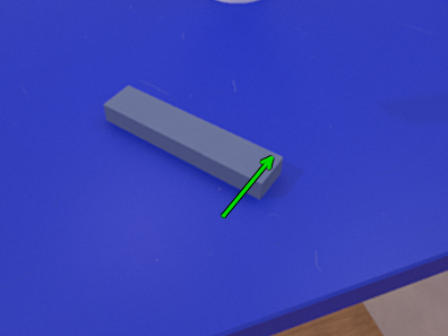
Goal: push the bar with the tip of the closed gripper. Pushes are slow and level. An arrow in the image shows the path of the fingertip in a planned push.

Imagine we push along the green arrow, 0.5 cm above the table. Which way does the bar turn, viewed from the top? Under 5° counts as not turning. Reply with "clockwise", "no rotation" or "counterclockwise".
counterclockwise
